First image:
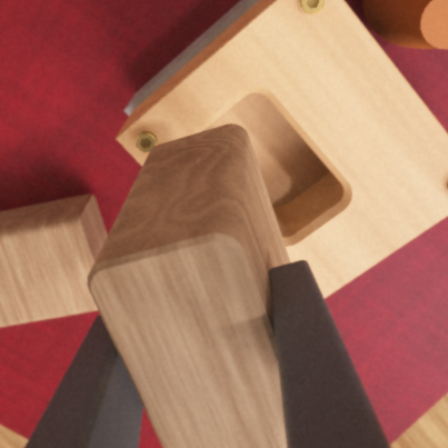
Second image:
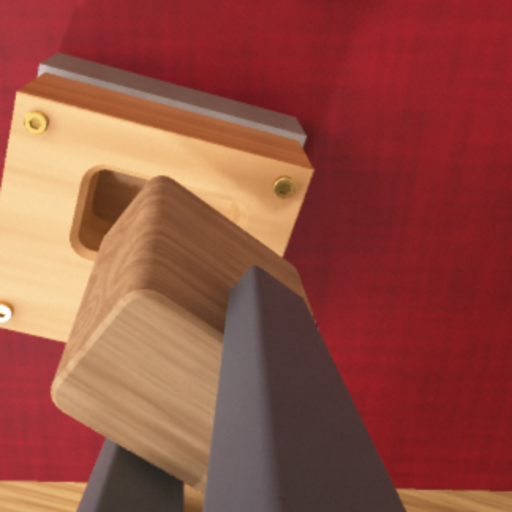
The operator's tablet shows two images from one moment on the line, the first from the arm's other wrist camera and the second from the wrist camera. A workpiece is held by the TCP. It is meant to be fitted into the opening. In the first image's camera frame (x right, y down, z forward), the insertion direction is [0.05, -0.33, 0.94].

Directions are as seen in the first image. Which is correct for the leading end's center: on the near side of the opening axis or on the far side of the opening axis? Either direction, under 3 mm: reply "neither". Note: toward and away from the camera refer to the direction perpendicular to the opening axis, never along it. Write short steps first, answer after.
The first image: leading end at [221, 212], opening at [271, 170]
The second image: leading end at [200, 260], opening at [158, 228]
Let g be the gap along the axis, d the offset away from the first image's camera, and s the offset to the right in the first image
s ≈ -11.5 mm
In the first image it looks 6.8 mm out along the axis: 0.37 g + 0.92 d + 0.1 s = 6.8
In the second image it looks 4.6 mm out along the axis: 0.42 g - 0.6 d + 0.68 s = 4.6
Solving: g = 26.6 mm, d = -2.1 mm
So: neither

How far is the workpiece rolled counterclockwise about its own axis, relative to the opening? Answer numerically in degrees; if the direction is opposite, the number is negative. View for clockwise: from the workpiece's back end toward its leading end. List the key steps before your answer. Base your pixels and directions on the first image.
Across its leading end, its midline runs from [177, 224] to [267, 200]
Matched to the opening, that would run from [186, 238] to [258, 185]
So it's rolled about 22° clockwise
So: -22

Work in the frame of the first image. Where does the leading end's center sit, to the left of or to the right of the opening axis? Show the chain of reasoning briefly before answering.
Leading end at [221, 212], opening at [271, 170]
Gap along the axis ≈ 26.4 mm
Pushed straight in, it lands at [223, 165]
Its miss has a component of 46.9 px left
Scale that way ≈ 4.08 px/mm
Offset = 46.9 / 4.08 = 11.5 mm
So: Left

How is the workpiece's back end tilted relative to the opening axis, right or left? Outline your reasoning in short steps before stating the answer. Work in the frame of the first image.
Leading end at [221, 212]
30 mm back along its center line: [210, 301]
If it were straight, that would be at [217, 299]
The difference has a component of 7.1 px left
At about 6.57 px/mm, that's 7.1 / 6.57 = 1.1 mm
Its back end leans asin(1.1 / 30) = 2° that way, so its leading end points right
So: Left
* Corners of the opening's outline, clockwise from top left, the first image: [189, 144], [257, 87], [351, 196], [283, 246]
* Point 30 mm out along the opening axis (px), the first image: [280, 227]
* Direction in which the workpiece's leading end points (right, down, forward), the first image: [0.09, -0.35, 0.93]
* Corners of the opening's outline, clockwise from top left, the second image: [91, 168], [244, 207], [219, 285], [73, 249]
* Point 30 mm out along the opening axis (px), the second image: [146, 294]
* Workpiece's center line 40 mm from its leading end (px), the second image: [205, 397]
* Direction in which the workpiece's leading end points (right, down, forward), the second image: [-0.02, -0.33, 0.94]
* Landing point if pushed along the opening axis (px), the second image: [201, 207]

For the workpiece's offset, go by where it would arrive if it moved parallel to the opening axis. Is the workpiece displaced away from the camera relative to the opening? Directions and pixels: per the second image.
No

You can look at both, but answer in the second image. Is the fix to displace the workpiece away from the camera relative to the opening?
Yes
